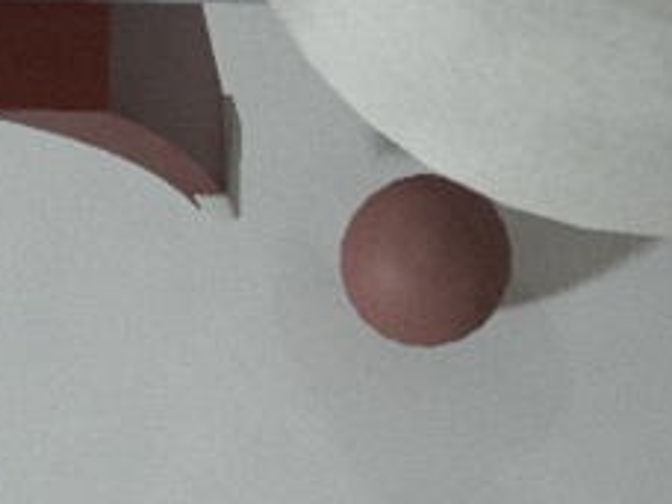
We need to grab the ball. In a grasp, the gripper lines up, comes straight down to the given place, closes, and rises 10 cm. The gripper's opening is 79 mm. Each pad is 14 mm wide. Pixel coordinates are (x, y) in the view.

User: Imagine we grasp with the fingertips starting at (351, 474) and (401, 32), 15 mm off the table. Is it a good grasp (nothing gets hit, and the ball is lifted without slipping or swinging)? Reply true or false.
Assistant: true
